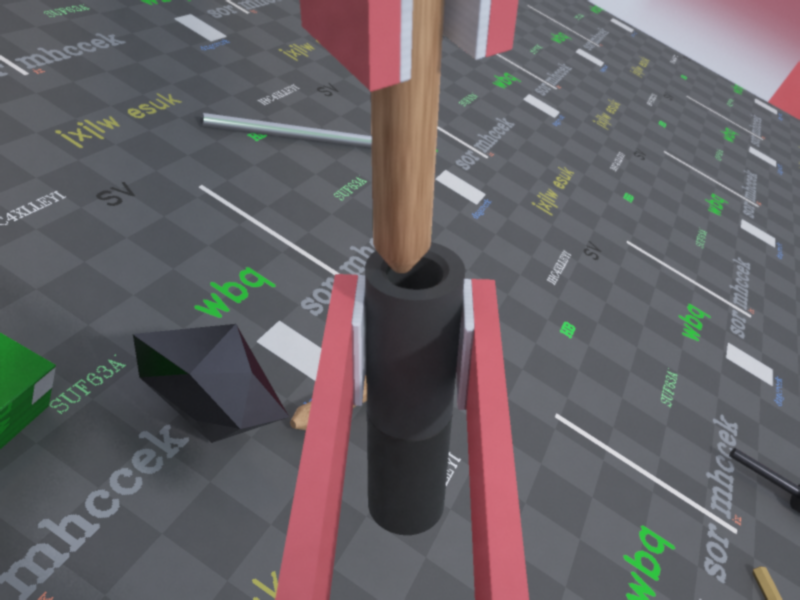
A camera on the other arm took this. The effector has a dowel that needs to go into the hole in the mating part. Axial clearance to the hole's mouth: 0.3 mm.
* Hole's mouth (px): (415, 268)
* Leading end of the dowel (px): (401, 266)
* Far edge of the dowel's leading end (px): (401, 259)
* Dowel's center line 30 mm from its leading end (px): (404, 120)
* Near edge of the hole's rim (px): (414, 286)
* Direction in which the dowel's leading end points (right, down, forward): [-0.01, 0.70, 0.72]
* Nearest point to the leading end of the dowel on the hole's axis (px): (415, 267)
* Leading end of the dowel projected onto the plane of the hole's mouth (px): (401, 267)
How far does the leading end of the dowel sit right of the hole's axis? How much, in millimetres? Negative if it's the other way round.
-2
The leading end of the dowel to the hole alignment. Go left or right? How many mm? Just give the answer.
Right, 2 mm
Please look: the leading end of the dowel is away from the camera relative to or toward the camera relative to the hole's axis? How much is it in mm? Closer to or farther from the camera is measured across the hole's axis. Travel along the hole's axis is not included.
0 mm
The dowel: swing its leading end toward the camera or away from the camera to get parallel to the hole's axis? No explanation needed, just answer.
Toward
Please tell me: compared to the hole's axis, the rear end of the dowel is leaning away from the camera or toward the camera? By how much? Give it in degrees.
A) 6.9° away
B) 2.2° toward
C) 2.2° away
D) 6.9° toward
D
